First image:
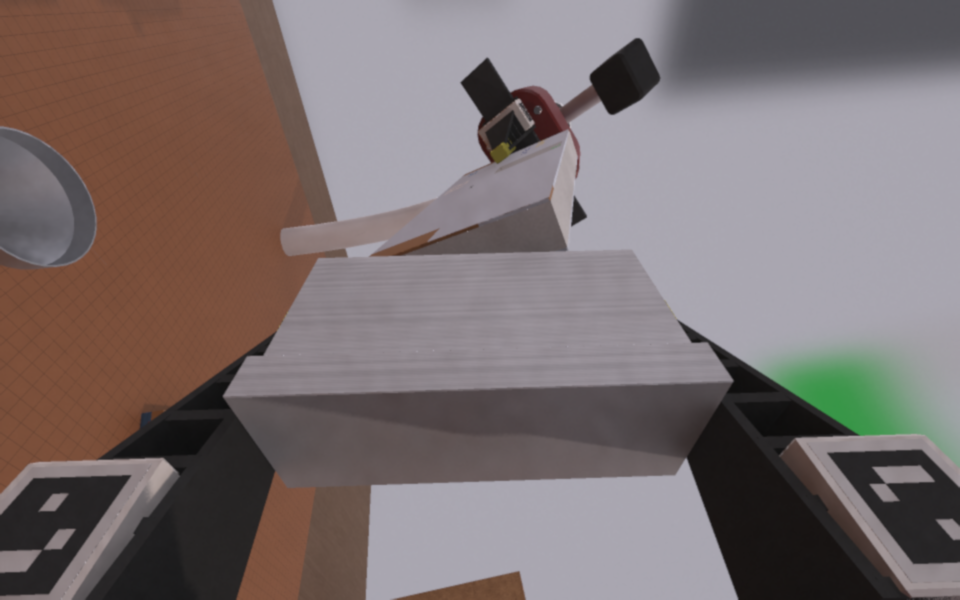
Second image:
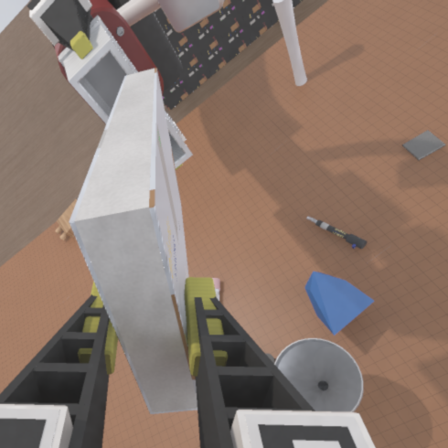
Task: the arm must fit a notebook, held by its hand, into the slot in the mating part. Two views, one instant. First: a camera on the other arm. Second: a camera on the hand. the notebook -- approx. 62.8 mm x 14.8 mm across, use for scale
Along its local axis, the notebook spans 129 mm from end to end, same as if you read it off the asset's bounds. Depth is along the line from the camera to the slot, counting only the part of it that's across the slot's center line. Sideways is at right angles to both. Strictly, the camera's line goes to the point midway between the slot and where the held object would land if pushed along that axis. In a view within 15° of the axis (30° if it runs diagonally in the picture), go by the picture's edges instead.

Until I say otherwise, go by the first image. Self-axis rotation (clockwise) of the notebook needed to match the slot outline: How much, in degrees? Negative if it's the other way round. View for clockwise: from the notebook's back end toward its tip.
-24

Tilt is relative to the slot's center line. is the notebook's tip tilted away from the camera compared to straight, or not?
no

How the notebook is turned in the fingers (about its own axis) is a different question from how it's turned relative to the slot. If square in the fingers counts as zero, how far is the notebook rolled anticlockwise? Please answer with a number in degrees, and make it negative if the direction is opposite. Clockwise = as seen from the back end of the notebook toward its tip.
13

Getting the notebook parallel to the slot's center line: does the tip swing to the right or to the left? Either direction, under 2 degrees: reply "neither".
Right

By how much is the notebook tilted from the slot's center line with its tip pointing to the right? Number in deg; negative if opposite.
-15

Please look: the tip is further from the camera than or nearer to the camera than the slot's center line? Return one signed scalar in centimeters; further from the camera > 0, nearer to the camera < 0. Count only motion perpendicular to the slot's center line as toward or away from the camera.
-0.17

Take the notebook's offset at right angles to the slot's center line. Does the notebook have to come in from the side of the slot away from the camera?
No

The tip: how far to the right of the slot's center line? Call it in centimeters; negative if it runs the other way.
-0.69
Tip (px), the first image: (451, 261)
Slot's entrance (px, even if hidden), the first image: (476, 296)
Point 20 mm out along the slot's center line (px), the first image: (475, 255)
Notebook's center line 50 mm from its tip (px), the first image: (489, 207)
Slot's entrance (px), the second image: (137, 122)
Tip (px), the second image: (155, 140)
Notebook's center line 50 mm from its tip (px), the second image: (154, 183)
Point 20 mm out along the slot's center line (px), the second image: (147, 139)
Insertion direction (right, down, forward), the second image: [-0.24, -0.70, 0.67]
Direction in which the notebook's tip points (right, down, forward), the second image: [0.03, -0.63, 0.78]
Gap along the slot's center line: 1.40 cm
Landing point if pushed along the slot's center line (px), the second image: (148, 129)
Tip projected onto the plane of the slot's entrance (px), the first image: (449, 291)

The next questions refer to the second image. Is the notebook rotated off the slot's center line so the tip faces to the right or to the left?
Right

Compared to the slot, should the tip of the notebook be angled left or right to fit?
Left.
